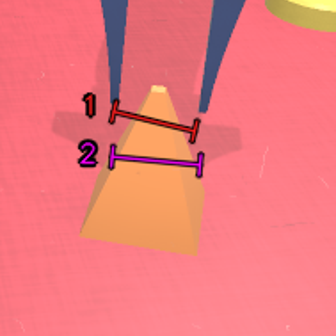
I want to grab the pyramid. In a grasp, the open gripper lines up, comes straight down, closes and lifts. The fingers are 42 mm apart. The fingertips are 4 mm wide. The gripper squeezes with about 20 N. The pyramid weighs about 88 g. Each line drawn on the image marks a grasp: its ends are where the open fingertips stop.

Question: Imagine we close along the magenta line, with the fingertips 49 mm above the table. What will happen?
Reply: The fingers miss it, and close on air.
